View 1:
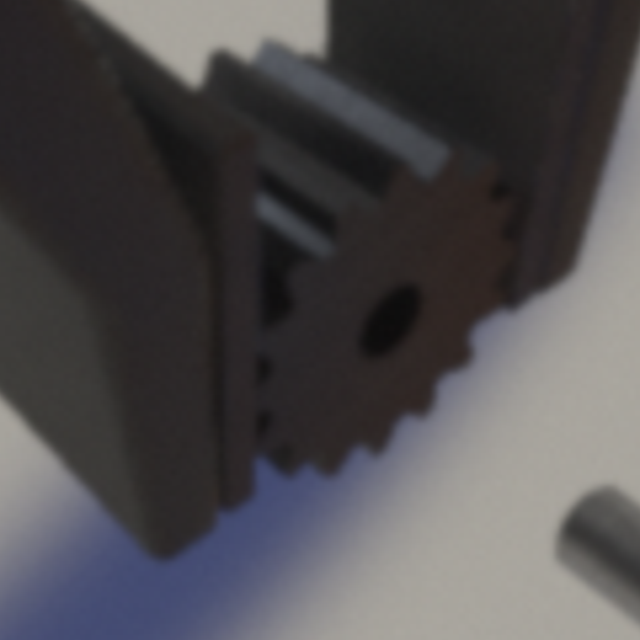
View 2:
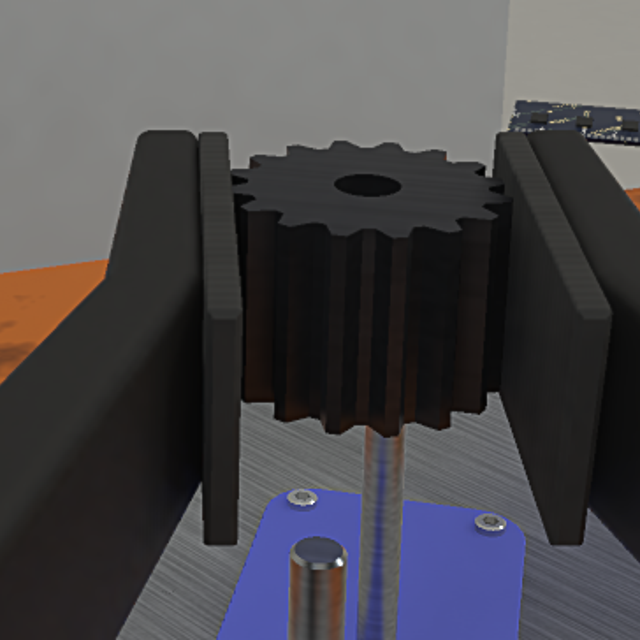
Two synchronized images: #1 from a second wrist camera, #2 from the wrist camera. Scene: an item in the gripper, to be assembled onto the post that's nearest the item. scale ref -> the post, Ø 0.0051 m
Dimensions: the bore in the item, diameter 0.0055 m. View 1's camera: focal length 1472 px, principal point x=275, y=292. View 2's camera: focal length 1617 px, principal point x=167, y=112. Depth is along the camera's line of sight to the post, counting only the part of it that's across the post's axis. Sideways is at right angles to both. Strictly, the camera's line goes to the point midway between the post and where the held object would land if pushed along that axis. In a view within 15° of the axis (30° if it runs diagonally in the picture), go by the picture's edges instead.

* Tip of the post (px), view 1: x=580, y=520
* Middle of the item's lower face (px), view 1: x=391, y=322
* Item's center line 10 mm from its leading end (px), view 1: x=283, y=245
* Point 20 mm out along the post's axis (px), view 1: x=328, y=331
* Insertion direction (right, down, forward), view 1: [0.65, 0.49, -0.58]
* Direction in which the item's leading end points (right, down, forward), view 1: [0.65, 0.49, -0.58]
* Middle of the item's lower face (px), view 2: x=360, y=370
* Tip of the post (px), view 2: x=318, y=549
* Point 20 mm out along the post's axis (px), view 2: x=325, y=341
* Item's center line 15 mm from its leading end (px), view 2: x=367, y=203
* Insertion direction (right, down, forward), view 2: [0.00, 0.96, 0.29]
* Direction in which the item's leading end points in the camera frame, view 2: [0.00, 0.96, 0.29]
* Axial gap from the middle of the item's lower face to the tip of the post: 17.6 mm
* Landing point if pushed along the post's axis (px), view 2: x=353, y=553
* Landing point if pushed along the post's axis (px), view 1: x=617, y=484

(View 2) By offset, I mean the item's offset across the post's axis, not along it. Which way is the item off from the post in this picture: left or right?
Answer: right

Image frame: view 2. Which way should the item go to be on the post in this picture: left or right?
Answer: left

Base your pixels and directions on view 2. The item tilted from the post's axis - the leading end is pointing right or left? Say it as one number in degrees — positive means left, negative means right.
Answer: 0.0
